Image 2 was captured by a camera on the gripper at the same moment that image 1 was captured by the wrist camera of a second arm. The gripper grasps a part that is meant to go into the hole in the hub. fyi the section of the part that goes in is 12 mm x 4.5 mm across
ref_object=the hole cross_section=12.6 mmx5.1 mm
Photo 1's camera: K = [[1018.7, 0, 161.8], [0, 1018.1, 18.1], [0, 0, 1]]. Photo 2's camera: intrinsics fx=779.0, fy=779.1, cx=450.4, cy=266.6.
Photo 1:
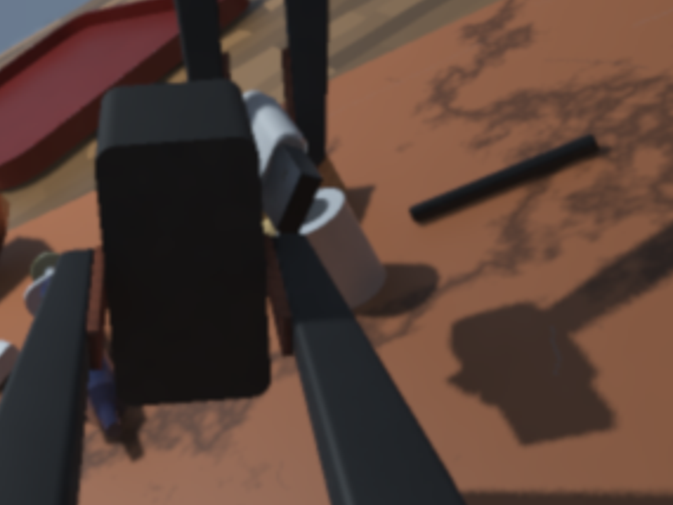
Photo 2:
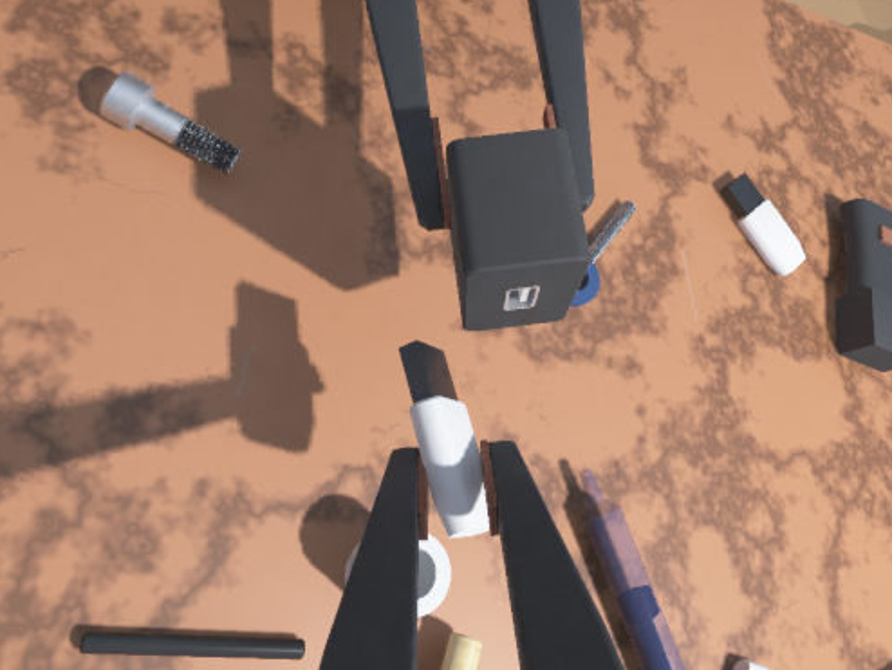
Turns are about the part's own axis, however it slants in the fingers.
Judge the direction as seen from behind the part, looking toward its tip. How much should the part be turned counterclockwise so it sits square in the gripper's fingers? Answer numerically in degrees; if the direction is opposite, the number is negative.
-25
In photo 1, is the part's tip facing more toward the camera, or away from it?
toward
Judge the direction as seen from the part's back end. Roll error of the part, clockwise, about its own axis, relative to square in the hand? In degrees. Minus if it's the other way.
-25
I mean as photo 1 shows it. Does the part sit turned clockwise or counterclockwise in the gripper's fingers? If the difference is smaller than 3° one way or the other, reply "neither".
clockwise
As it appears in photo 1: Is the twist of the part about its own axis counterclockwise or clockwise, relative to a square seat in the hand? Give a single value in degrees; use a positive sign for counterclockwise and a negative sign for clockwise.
-25
